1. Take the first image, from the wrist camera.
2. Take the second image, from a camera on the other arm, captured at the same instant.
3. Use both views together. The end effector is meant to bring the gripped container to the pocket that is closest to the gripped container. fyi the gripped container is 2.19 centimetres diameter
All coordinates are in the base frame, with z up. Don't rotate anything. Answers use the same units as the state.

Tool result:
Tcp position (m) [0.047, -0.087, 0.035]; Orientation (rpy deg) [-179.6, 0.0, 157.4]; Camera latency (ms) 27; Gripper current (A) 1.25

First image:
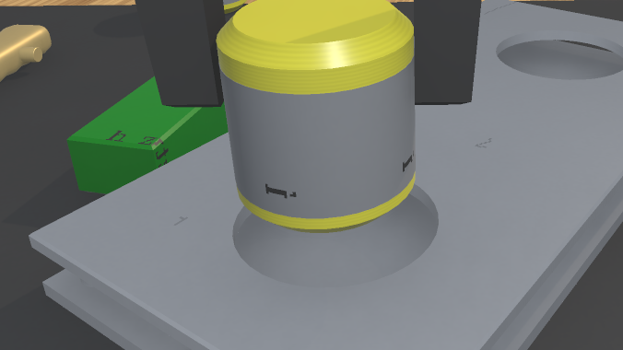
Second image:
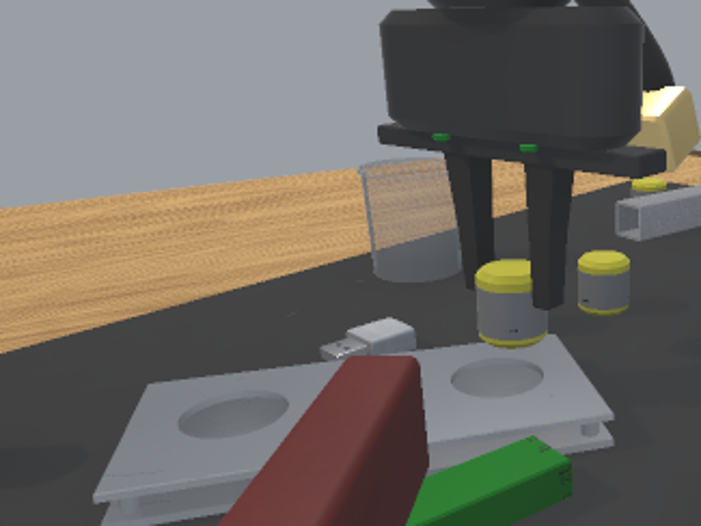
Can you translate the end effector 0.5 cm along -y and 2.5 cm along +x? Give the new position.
[0.072, -0.092, 0.035]
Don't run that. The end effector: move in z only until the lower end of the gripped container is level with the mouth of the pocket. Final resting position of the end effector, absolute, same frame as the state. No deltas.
[0.047, -0.087, 0.025]
